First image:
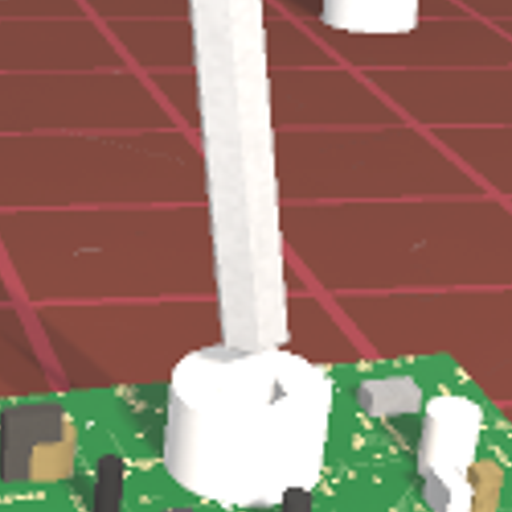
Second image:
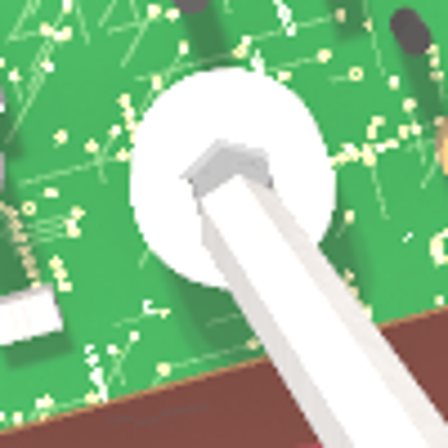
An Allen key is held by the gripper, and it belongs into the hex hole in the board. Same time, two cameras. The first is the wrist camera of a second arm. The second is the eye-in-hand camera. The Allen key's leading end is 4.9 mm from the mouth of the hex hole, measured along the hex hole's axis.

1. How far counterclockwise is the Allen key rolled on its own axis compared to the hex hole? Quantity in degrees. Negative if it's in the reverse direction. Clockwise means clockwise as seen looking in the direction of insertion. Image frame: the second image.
-14
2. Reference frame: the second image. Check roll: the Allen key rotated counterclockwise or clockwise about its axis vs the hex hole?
clockwise
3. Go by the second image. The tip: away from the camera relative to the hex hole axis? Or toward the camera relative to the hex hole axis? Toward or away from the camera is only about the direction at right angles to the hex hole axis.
away
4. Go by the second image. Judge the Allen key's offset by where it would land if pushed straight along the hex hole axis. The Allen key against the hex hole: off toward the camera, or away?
away
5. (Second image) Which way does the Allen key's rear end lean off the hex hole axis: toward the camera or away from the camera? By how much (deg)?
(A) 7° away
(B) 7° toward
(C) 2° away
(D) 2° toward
A
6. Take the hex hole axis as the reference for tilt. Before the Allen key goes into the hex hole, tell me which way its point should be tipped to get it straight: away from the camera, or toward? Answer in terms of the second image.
Away
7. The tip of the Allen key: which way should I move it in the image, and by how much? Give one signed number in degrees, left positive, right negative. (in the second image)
-9°
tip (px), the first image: (255, 341)
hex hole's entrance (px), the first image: (252, 381)
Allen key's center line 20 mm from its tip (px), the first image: (240, 174)
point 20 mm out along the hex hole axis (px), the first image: (271, 223)
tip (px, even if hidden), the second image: (238, 215)
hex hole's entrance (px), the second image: (234, 193)
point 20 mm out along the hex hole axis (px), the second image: (245, 255)
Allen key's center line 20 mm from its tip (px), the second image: (294, 300)
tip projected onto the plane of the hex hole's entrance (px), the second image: (235, 201)
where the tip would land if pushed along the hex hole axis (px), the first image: (250, 378)
